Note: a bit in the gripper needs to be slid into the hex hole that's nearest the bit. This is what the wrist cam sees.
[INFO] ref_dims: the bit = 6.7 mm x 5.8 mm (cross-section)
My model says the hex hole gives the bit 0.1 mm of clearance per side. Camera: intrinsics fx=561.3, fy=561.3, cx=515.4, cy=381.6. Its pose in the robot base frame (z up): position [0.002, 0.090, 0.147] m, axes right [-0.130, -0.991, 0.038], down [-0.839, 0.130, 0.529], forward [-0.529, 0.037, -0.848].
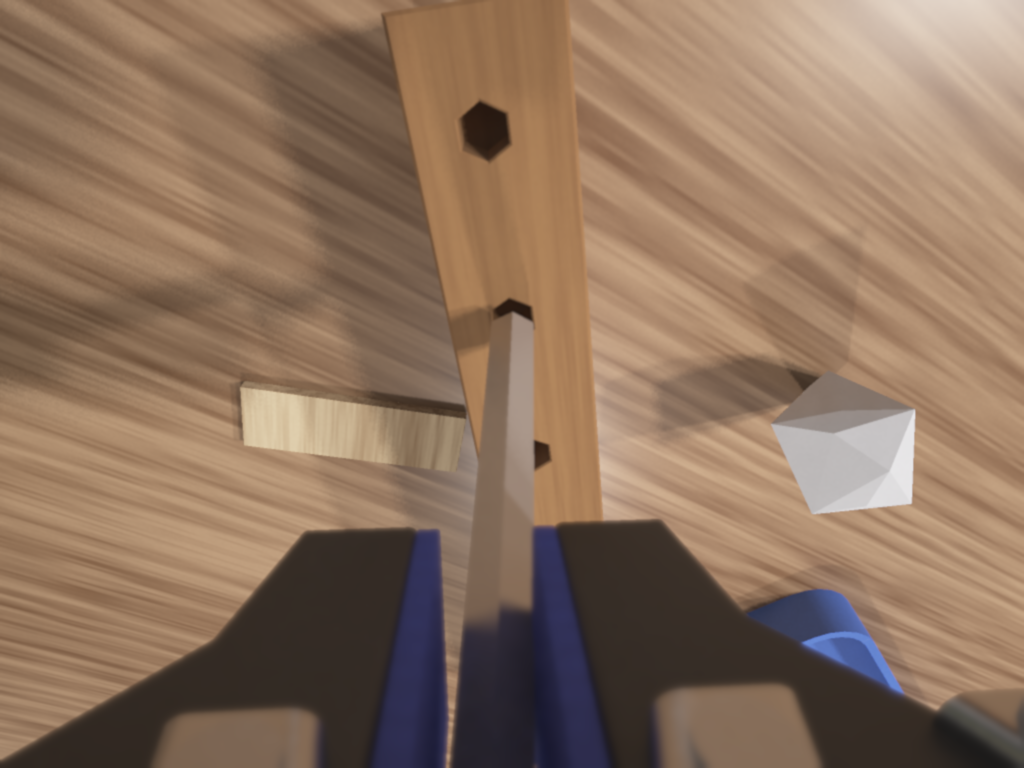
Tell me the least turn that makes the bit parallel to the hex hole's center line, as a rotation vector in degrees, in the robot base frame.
[4, 8, 0]
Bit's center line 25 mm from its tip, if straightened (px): (520, 437)

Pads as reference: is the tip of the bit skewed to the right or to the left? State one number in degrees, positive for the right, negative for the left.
4.4
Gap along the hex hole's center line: 3.2 mm
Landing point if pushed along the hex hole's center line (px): (511, 320)

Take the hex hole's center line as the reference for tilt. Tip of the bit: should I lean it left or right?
Left.

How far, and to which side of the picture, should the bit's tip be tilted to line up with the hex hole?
3.9° to the left

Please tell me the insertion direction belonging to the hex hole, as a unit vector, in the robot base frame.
[0.00, 0.00, -1.00]

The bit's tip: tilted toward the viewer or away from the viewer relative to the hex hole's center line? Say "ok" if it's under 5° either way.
Toward

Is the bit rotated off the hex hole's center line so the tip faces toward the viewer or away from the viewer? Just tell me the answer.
Toward
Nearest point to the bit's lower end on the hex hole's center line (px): (512, 330)

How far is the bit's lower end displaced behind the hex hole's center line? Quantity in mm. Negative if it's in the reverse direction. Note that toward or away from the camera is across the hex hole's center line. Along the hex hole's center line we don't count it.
0.0
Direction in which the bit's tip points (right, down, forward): [0.02, -0.65, 0.76]

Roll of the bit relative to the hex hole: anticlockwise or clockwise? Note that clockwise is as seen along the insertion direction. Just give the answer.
Clockwise
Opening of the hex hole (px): (511, 320)
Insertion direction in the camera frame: [-0.04, -0.53, 0.85]
